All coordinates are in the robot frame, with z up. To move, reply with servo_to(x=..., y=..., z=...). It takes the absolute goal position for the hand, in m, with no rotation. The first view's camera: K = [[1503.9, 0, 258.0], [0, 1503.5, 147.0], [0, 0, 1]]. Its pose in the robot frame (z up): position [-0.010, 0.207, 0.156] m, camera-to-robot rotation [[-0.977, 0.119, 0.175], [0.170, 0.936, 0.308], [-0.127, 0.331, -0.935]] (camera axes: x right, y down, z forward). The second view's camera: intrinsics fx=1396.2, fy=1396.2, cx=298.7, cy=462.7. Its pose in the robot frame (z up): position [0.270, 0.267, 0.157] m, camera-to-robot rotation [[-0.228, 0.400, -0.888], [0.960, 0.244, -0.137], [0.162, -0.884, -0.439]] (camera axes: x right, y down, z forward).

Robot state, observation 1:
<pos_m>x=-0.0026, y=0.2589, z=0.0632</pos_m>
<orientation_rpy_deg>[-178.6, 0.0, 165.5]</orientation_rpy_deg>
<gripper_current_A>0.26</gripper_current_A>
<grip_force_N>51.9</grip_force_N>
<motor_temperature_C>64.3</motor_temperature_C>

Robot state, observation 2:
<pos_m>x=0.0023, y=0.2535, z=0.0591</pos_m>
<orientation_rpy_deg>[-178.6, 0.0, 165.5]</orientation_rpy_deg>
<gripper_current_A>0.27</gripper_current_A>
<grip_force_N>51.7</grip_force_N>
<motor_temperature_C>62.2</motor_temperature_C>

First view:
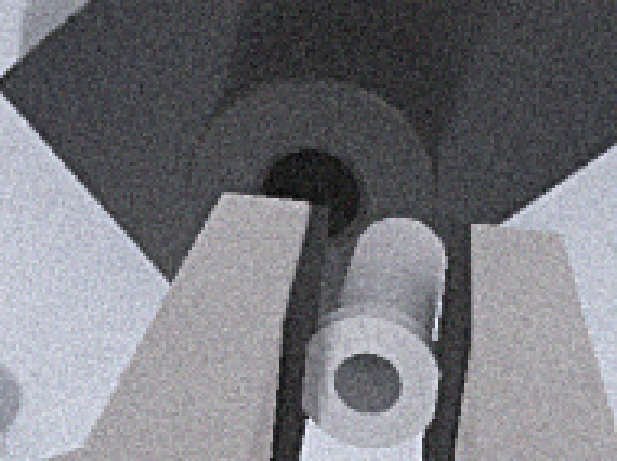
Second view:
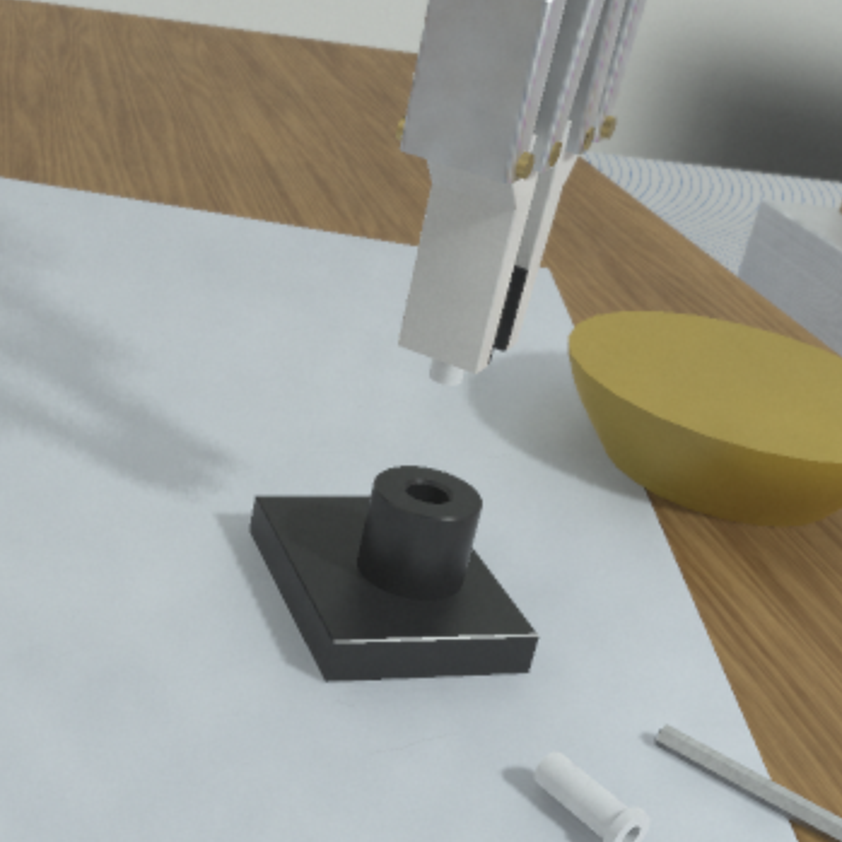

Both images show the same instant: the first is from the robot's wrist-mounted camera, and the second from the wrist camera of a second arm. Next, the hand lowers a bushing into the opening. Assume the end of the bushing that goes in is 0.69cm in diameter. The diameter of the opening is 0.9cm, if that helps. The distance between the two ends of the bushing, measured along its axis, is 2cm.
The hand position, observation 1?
x=-0.0026, y=0.2589, z=0.0632
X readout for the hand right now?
0.0023
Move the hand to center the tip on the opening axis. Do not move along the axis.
servo_to(x=0.0117, y=0.2558, z=0.0591)
